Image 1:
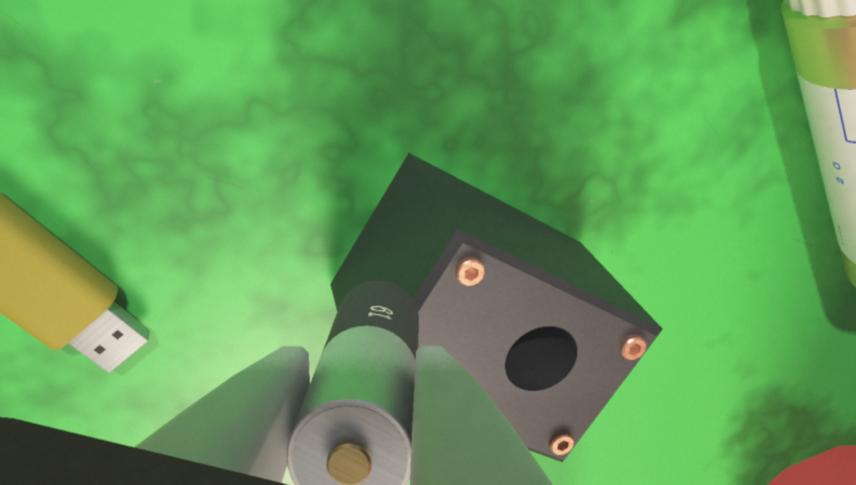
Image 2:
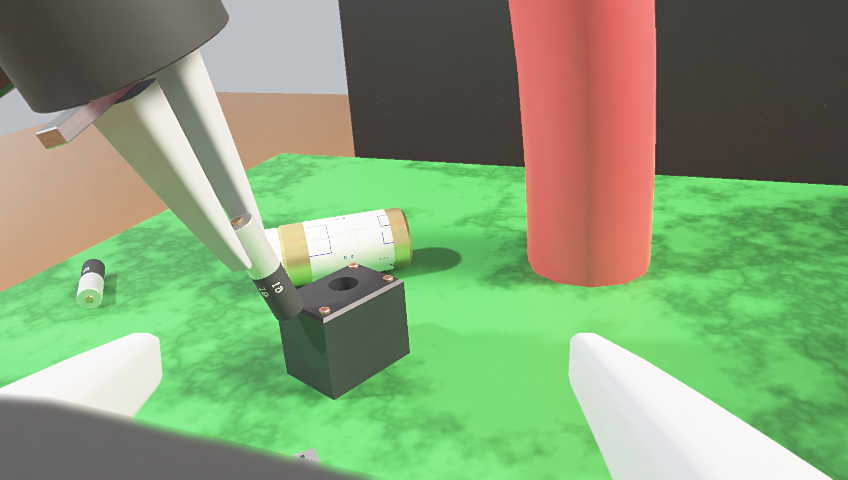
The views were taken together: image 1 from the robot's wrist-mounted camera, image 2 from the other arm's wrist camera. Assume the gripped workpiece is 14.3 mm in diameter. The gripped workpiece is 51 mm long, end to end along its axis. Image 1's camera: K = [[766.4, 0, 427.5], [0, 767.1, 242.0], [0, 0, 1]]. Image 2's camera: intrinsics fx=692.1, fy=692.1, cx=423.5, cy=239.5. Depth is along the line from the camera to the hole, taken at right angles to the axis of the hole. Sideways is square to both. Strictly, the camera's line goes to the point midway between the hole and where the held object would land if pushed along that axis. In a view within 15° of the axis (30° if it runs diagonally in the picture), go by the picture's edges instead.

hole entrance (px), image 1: [541, 359]
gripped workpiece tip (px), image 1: [378, 319]
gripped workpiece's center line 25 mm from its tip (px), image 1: [367, 374]
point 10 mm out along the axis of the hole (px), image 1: [561, 389]
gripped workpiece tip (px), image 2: [289, 310]
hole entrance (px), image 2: [343, 283]
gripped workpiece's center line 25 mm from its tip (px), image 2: [264, 268]
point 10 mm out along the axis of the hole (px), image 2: [341, 265]
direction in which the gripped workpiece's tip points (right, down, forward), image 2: [0.33, 0.78, 0.52]
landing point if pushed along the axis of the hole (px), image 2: [290, 314]
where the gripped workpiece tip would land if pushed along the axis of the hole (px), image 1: [376, 312]
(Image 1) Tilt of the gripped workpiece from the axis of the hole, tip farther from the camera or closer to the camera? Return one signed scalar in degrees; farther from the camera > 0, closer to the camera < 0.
18
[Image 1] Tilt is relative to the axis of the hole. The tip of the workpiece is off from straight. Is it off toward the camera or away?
away
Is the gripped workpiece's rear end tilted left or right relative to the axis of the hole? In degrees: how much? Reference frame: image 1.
6° left
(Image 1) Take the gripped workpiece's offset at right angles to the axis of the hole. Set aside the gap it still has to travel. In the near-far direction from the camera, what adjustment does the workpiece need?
Move it farther from the camera.
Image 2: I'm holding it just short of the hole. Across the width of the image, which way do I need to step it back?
To the right.
